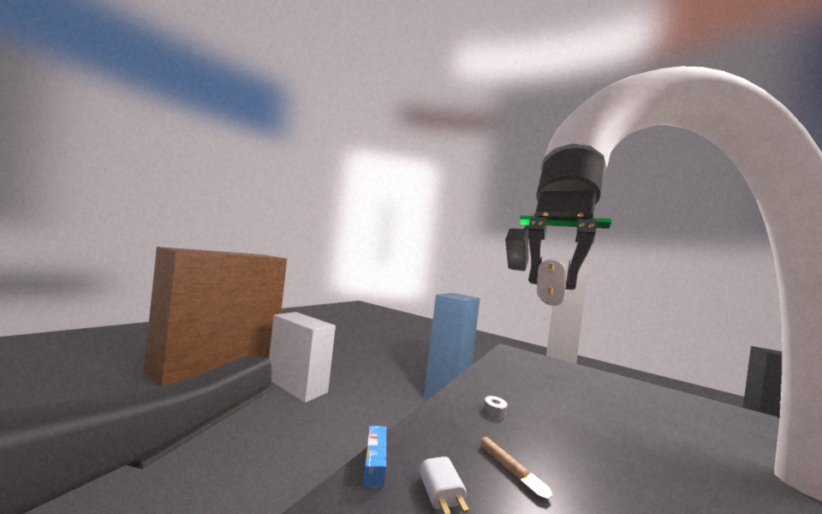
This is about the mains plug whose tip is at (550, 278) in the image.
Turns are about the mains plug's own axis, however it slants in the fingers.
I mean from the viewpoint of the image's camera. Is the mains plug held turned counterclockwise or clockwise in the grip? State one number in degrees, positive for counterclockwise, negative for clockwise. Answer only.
5
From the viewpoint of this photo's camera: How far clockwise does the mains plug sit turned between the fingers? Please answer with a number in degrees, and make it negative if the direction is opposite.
-5
